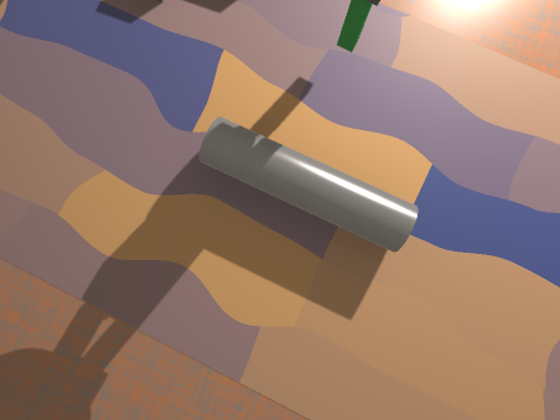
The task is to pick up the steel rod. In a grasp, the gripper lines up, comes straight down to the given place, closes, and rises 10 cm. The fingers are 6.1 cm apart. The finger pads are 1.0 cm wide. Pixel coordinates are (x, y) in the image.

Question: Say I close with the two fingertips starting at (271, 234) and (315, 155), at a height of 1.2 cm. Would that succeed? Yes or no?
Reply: Yes
